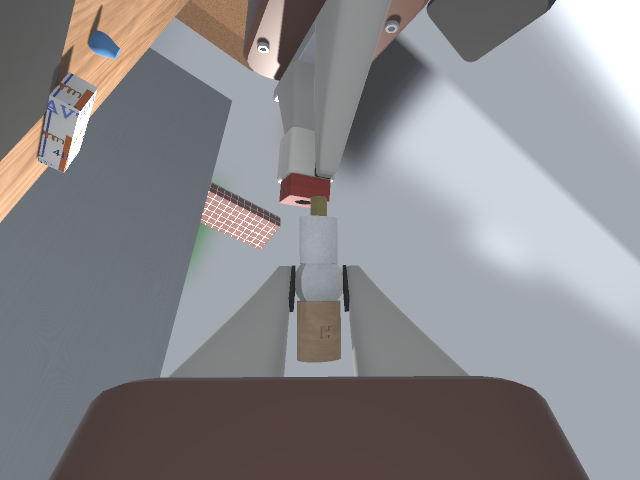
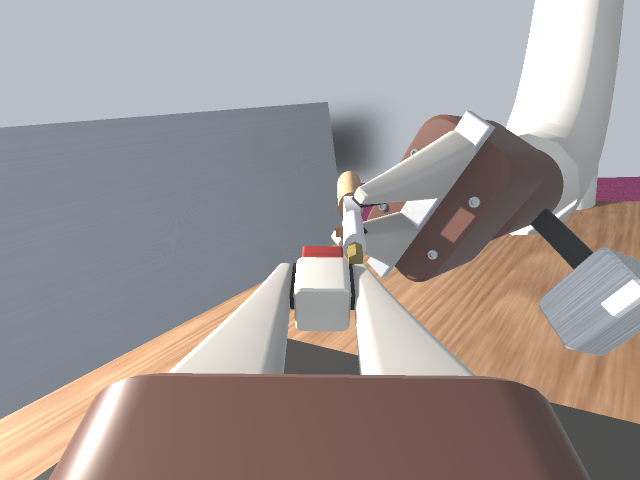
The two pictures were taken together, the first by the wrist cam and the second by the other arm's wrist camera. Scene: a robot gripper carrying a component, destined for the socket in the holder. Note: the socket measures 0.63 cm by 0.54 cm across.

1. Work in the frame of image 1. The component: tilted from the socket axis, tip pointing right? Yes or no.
No

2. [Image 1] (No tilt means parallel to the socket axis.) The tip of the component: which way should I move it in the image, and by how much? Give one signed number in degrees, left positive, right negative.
-4°

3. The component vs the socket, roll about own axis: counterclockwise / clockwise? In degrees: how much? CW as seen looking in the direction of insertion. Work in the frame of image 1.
1 deg clockwise

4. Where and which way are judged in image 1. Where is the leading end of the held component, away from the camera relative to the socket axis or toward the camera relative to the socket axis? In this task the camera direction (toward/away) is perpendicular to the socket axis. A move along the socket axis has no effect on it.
Toward

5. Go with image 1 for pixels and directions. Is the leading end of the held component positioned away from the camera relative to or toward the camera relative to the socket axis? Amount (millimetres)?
10.5 mm toward

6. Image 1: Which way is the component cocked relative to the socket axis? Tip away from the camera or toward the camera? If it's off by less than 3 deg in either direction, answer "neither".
neither

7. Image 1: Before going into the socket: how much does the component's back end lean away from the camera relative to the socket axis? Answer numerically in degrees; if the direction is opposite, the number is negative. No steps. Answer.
1
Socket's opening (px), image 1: (303, 202)
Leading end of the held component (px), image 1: (318, 197)
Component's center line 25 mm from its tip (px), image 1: (318, 273)
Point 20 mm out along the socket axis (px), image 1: (299, 257)
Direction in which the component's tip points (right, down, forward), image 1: [0.00, -1.00, 0.09]
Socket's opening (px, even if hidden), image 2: (322, 263)
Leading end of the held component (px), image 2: (355, 260)
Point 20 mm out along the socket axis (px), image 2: (323, 232)
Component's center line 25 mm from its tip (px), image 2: (352, 219)
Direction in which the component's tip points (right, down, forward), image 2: [-0.01, 0.63, -0.78]
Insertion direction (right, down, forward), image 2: [-0.01, 0.57, -0.82]
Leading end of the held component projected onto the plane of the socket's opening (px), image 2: (355, 261)
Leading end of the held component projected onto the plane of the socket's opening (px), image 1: (318, 196)
